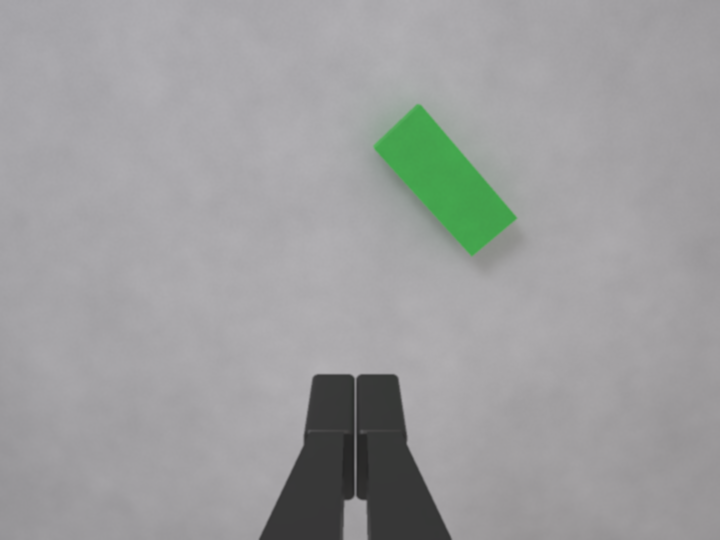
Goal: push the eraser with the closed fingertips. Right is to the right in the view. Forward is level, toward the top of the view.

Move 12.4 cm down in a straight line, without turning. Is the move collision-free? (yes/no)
no
